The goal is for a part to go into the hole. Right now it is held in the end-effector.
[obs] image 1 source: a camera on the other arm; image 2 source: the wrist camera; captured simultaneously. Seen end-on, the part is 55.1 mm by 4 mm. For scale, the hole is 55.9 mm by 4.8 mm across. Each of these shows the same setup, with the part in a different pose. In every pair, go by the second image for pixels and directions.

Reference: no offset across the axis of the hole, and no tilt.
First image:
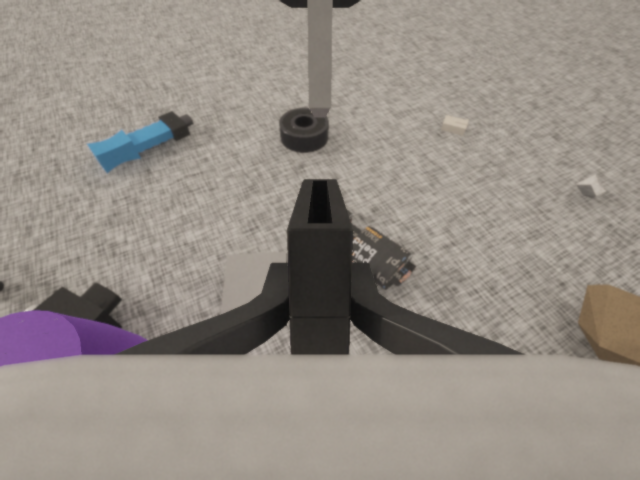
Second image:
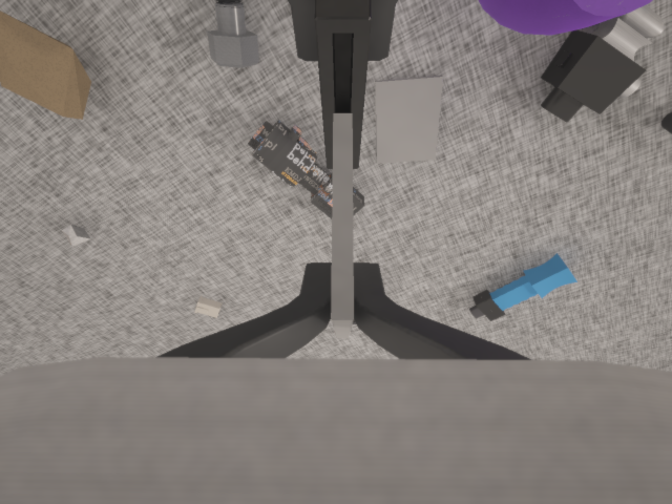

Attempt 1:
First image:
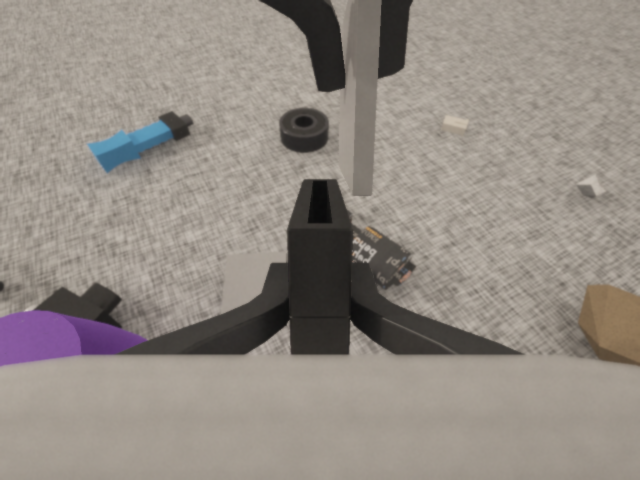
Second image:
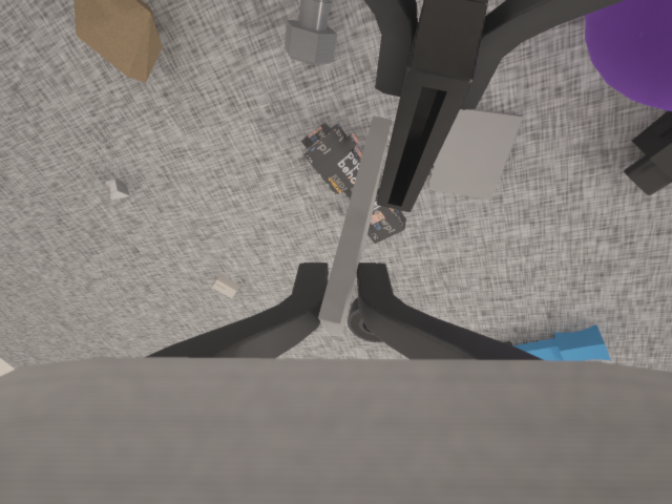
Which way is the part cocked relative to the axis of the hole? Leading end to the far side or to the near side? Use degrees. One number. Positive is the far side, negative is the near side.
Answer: 0
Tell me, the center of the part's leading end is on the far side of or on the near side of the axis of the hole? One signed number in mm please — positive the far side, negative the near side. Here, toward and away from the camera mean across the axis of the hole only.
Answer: +5.1
